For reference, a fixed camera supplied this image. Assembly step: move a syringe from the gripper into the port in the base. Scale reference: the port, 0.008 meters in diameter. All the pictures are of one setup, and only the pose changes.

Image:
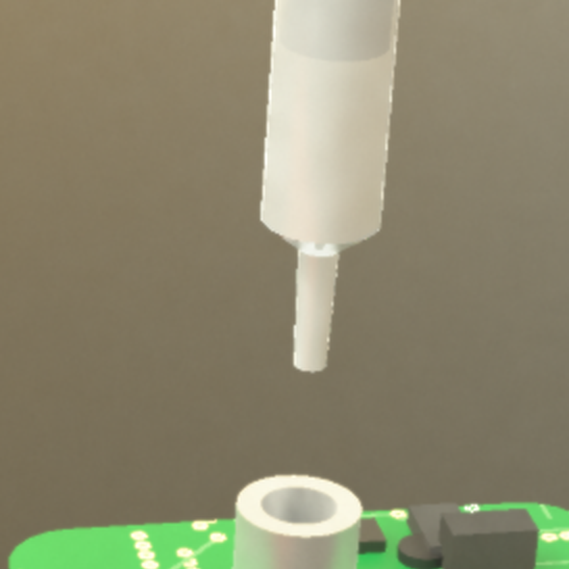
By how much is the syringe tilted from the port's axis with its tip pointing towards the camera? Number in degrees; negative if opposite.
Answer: 0.0
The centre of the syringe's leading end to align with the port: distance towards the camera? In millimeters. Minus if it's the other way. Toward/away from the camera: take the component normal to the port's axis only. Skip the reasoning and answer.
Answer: 0.0
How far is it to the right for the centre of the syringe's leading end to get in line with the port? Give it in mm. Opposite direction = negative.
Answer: 0.0

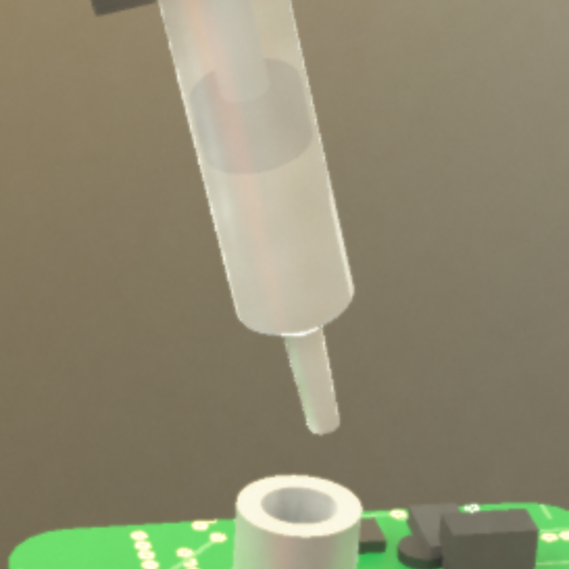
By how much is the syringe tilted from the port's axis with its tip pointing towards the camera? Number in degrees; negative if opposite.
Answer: -11.0
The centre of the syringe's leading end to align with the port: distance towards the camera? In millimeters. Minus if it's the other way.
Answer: 0.5
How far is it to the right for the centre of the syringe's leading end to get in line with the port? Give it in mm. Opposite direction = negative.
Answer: -1.9

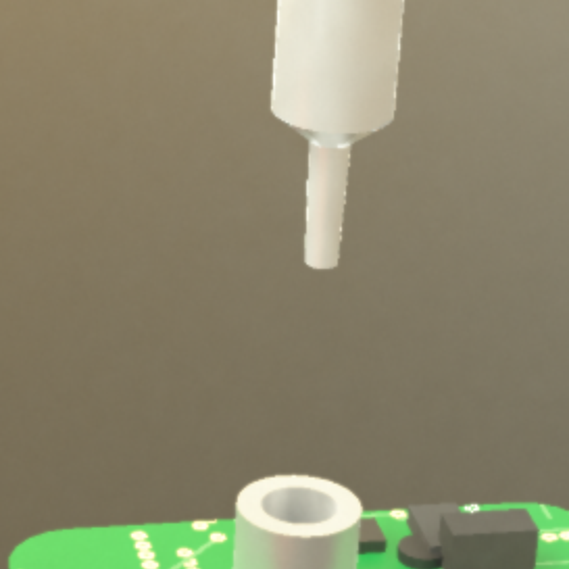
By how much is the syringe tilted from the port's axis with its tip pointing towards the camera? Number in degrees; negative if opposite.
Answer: 0.1
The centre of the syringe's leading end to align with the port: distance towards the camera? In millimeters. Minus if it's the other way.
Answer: -1.5
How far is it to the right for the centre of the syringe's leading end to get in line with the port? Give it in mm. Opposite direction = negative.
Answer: -0.3

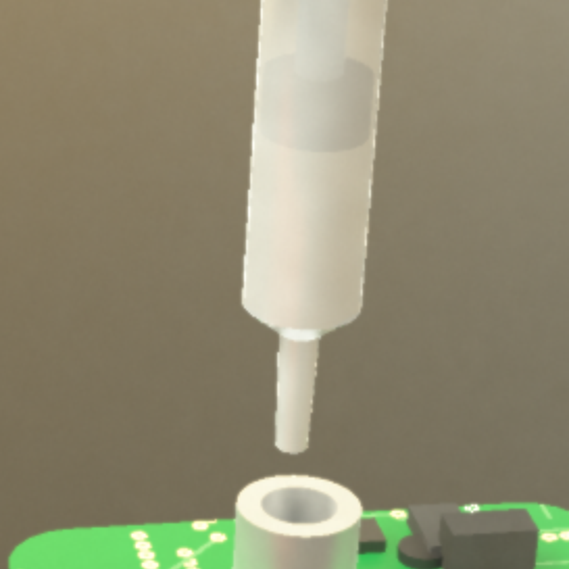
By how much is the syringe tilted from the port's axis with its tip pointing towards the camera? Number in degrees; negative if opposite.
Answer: -0.1
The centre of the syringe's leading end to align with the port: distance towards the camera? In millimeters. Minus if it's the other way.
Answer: -1.2
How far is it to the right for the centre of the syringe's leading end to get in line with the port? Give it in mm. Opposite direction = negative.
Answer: 1.3

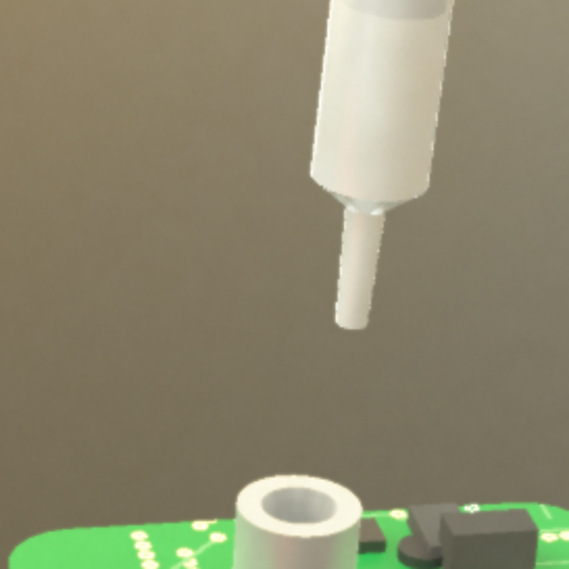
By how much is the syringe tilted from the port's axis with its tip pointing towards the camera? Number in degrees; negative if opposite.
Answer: 1.2
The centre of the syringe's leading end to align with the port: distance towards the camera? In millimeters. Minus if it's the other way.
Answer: 6.0
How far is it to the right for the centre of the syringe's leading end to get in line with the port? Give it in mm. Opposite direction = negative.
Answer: -3.8
